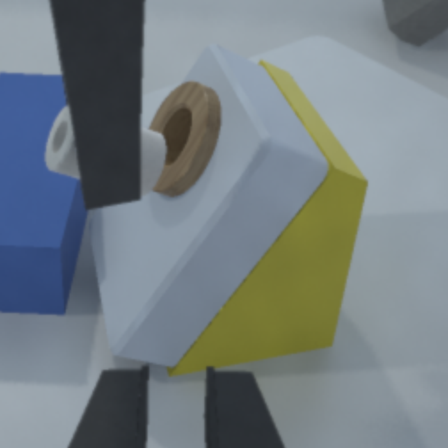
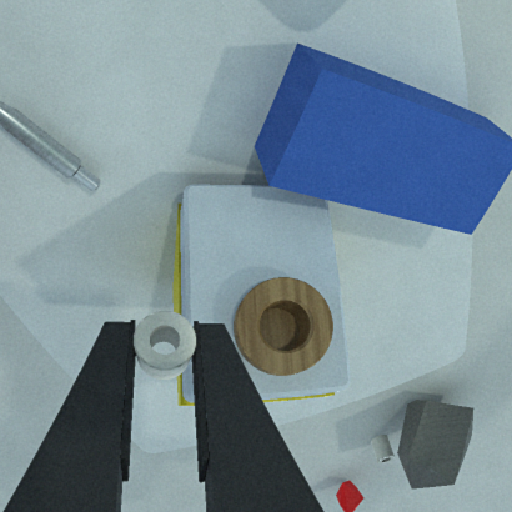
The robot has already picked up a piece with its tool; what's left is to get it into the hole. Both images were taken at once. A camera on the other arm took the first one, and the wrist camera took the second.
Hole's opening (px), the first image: (172, 135)

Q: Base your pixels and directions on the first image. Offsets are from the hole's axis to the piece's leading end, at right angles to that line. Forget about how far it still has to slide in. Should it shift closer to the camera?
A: No

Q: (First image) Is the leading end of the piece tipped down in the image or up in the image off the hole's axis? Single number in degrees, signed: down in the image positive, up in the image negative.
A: -2

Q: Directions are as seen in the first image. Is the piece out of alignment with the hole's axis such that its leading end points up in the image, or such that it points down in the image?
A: Up
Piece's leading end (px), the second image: (163, 354)
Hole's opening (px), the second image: (286, 324)
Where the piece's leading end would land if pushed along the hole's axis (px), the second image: (160, 363)
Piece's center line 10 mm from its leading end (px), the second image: (164, 347)
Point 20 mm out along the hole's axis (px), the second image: (305, 310)
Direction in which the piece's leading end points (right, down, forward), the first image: [0.83, 0.32, 0.46]
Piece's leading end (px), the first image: (148, 164)
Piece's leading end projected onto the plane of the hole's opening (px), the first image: (237, 196)
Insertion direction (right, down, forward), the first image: [0.82, 0.36, 0.45]
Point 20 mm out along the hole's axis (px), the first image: (108, 109)
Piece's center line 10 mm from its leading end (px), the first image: (105, 150)
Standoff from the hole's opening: 23.2 mm
